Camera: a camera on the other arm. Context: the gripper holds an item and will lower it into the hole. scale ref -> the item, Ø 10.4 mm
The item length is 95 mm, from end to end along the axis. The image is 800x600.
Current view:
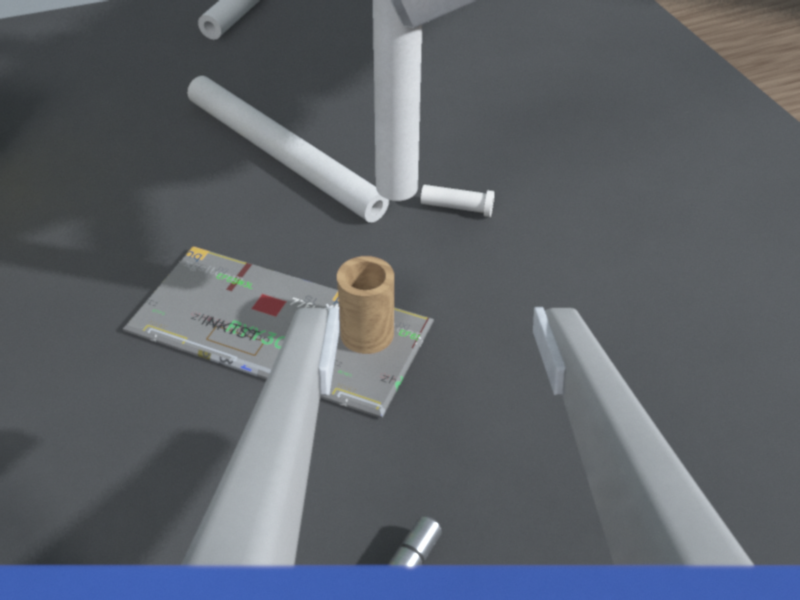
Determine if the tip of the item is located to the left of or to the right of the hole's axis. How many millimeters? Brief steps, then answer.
Tip at (396, 187), hole at (365, 275)
Gap along the axis ≈ 23.0 mm
Pushed straight in, it lands at (396, 254)
Its miss has a component of 31.1 px right
Scale that way ≈ 3.77 px/mm
Offset = 31.1 / 3.77 = 8.2 mm
=> Right, 8.2 mm
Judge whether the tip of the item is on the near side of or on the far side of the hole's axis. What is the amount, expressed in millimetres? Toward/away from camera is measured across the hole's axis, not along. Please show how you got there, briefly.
Tip at (396, 187), hole at (365, 275)
Gap along the axis ≈ 23.0 mm
Pushed straight in, it lands at (396, 254)
Its miss has a component of 20.7 px to the far side
Scale that way ≈ 2.59 px/mm
Offset = 20.7 / 2.59 = 8.0 mm
=> Far side, 8.0 mm
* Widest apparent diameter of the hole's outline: 41 px
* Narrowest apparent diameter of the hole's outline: 29 px
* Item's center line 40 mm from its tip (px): (397, 43)
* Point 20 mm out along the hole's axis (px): (363, 217)
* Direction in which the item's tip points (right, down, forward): [-0.01, 0.70, 0.72]
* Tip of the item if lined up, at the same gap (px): (363, 208)
